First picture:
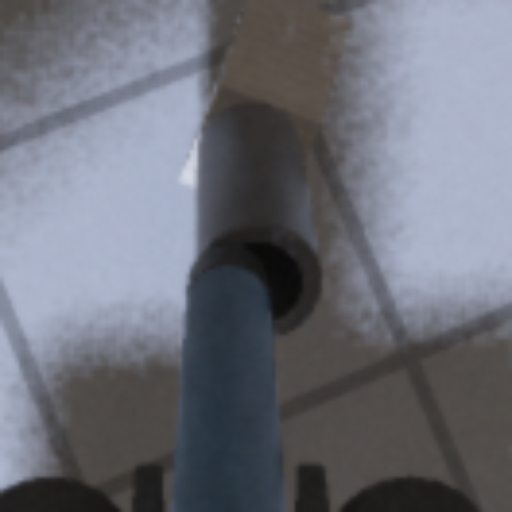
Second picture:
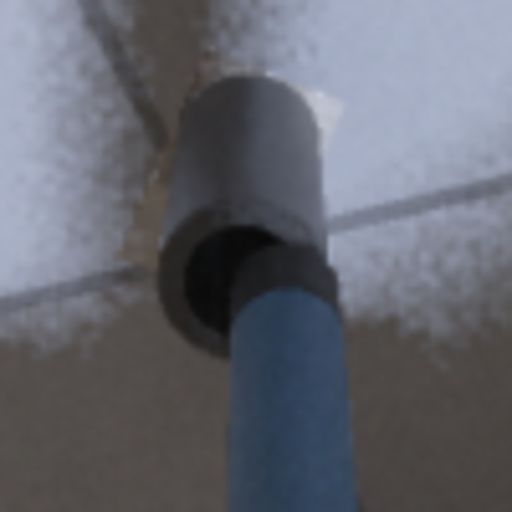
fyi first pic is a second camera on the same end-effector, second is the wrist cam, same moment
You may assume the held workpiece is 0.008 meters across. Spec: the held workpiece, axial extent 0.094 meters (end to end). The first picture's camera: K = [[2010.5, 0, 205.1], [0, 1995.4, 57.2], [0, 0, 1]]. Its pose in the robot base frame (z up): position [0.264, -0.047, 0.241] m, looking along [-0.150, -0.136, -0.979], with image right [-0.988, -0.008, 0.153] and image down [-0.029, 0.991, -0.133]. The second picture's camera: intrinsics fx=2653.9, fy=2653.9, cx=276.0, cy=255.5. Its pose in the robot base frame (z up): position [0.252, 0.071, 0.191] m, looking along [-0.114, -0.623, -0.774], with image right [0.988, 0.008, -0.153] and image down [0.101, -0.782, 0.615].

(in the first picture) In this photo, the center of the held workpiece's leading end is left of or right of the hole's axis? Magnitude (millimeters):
3.1 mm left

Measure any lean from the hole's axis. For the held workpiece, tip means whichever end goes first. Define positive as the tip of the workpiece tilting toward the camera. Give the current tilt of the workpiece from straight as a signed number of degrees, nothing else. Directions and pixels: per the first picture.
-6

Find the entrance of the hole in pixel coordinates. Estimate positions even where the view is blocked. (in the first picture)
[259, 282]

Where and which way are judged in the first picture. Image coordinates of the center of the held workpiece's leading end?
[227, 281]

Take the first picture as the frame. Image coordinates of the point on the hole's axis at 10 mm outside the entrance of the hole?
[261, 321]

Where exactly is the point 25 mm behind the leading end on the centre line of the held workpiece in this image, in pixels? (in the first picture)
[228, 354]

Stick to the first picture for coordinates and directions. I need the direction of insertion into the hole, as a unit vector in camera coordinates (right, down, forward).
[0.00, -0.25, 0.97]

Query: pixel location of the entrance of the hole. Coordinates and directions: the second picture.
[243, 282]

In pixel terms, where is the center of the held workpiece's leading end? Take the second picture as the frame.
[285, 288]

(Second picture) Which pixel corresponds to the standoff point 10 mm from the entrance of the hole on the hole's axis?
[241, 323]

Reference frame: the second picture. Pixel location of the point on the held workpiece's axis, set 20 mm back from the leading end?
[289, 407]

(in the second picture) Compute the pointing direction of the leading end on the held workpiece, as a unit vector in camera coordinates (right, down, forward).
[-0.01, -0.38, 0.93]

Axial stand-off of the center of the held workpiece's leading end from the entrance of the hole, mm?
0.5 mm

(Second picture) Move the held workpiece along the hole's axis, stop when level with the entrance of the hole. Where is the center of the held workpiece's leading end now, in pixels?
[285, 286]

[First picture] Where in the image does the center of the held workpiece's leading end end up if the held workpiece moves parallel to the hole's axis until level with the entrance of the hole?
[227, 279]
